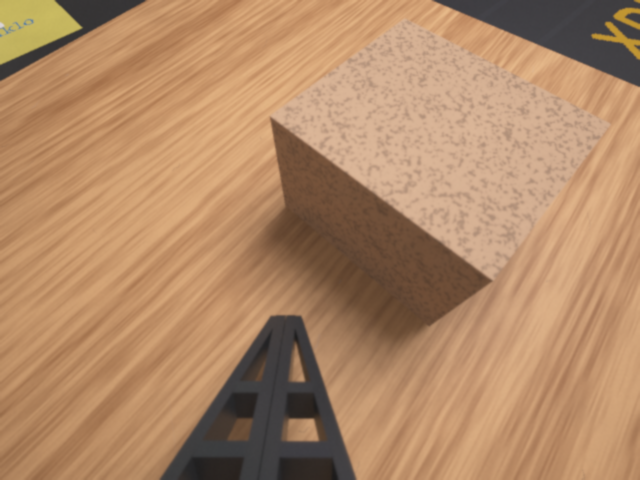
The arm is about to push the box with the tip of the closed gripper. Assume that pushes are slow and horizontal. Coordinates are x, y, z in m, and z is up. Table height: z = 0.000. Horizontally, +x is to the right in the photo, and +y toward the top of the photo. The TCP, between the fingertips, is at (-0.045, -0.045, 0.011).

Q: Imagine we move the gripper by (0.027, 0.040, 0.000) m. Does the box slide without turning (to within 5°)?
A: No
